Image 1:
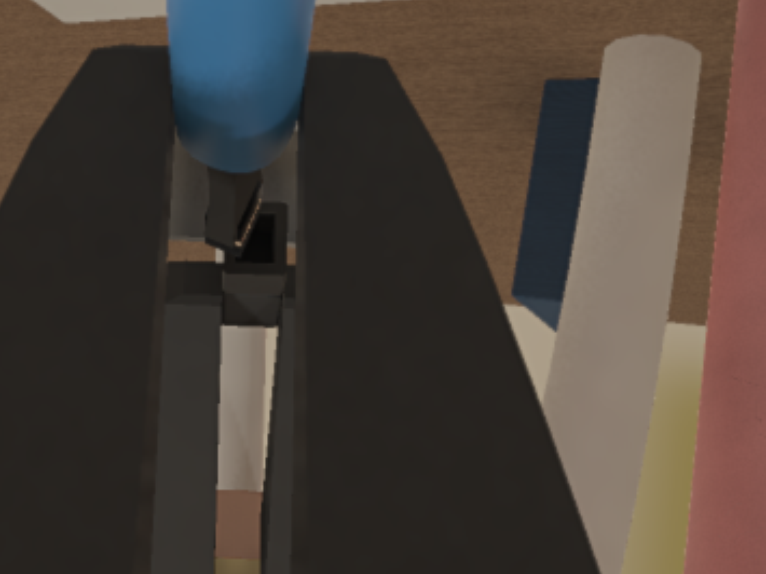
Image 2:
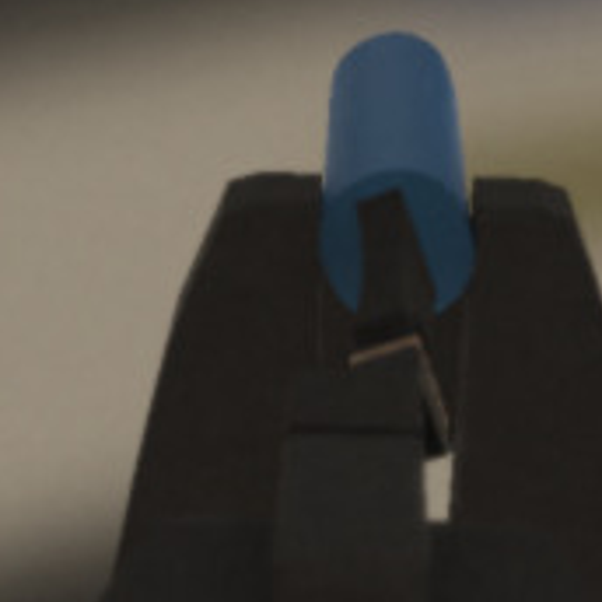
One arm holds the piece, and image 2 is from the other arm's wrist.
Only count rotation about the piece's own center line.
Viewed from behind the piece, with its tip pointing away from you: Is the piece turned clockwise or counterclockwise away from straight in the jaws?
clockwise
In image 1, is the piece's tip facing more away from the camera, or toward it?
away
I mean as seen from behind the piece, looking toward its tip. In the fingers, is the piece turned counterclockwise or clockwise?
clockwise
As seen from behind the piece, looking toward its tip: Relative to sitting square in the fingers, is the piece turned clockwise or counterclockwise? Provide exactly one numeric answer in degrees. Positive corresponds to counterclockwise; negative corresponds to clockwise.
-21
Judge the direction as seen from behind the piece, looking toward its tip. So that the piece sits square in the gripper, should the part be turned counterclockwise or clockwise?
counterclockwise
